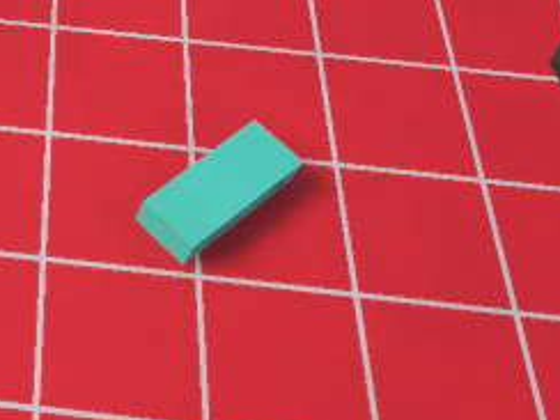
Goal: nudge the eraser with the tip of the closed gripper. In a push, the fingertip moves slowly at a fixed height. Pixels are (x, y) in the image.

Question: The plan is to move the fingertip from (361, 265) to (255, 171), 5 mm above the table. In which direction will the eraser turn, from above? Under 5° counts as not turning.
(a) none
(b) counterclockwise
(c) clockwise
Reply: b
